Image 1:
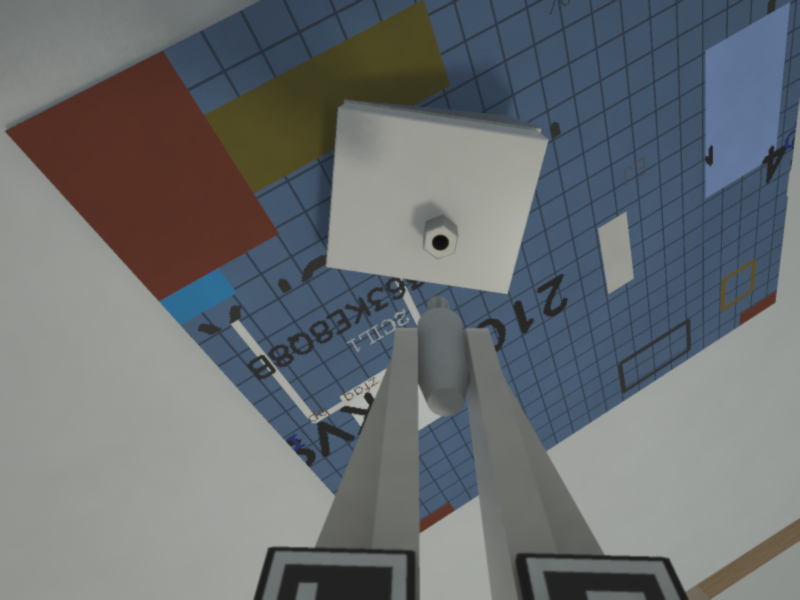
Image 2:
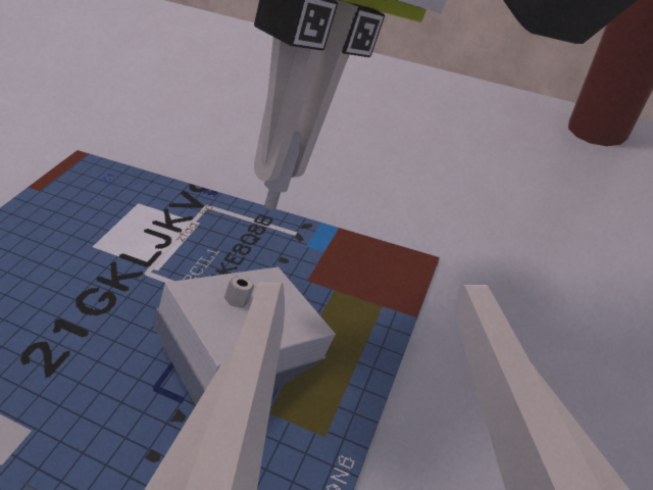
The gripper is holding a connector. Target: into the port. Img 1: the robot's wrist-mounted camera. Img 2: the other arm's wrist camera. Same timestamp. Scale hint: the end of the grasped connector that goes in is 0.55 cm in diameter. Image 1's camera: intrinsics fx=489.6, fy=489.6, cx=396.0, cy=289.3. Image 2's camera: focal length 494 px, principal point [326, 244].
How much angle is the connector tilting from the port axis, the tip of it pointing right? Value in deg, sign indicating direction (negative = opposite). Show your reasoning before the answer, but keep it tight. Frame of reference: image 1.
Tip at [437, 303]
30 mm back along its center line: [443, 377]
If it were straight, that would be at [439, 373]
The difference has a component of 4.3 px right
At about 5.0 px/mm, that's 4.3 / 5.0 = 0.9 mm
Its tail end leans asin(0.9 / 30) = 2° that way, so its tip points left
So: -2

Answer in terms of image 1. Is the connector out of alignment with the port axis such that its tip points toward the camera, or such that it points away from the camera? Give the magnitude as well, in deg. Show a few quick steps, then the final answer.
If it were straight, the connector would be seen about 28° from end-on
It's seen about 30° from end-on
Its tail end leans 30 - 28 = 2° away from the camera, so its tip points toward the camera
So: Toward, 2 deg
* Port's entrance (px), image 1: [440, 242]
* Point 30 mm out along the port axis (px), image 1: [442, 280]
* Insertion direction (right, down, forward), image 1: [0.07, -0.44, 0.89]
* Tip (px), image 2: [269, 207]
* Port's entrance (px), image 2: [242, 282]
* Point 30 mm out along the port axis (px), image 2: [259, 233]
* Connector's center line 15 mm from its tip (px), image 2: [278, 178]
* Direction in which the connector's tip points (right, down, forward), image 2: [-0.30, 0.82, 0.49]
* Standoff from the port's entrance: 43.8 mm
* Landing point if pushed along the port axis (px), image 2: [244, 282]
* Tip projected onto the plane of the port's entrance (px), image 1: [436, 242]

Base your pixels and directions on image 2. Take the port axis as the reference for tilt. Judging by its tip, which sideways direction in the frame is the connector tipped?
Right

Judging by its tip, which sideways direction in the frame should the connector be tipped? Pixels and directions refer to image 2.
Left

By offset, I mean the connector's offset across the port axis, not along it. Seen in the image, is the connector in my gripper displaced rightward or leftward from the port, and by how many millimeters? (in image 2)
Rightward, 0.8 mm

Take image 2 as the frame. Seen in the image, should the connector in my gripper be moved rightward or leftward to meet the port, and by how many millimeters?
Leftward, 0.8 mm
